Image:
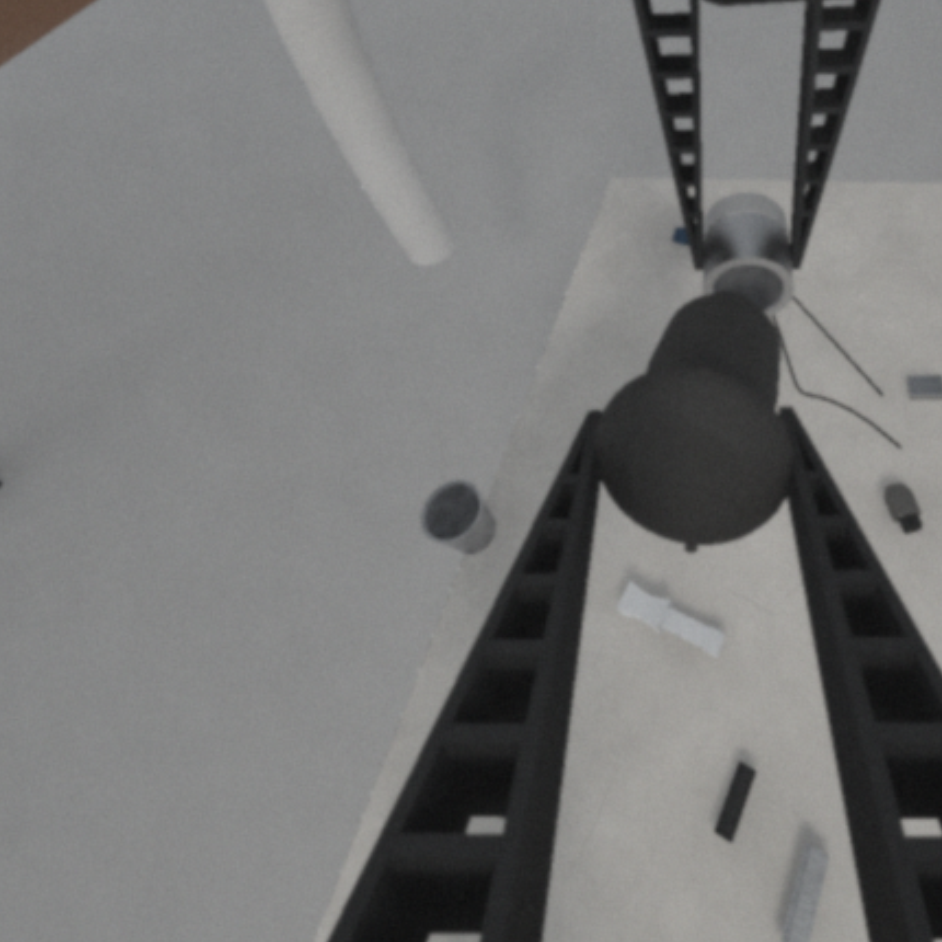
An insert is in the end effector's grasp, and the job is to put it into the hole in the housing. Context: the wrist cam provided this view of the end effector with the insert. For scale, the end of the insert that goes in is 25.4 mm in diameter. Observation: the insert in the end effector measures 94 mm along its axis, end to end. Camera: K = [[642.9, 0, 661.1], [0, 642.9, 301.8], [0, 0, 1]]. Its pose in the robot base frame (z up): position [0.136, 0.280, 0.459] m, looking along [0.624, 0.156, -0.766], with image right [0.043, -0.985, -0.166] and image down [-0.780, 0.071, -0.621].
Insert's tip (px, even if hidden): (728, 321)
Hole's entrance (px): (748, 290)
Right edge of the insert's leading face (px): (759, 321)
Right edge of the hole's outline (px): (782, 289)
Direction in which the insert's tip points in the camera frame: [0.19, -0.33, 0.92]
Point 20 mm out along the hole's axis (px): (750, 331)
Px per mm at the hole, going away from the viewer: 1.8
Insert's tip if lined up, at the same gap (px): (750, 333)
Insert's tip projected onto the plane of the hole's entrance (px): (727, 278)
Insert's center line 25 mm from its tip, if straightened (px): (729, 379)

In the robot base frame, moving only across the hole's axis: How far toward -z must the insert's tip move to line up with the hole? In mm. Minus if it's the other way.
7.4

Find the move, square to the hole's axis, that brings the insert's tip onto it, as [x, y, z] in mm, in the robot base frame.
[-0.6, -7.0, -7.4]

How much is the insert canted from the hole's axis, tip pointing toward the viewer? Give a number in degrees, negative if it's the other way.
-27.9

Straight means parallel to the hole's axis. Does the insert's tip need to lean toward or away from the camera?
It needs to lean toward the camera.

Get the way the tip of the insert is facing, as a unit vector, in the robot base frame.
[0.84, -0.07, -0.54]

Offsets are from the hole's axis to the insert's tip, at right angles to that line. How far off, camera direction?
7.0 mm too close to the camera.

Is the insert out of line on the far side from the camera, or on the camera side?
On the camera side, 7.0 mm.

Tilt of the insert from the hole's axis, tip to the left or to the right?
Right

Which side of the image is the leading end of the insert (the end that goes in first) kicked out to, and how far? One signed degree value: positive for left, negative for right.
-5.4°
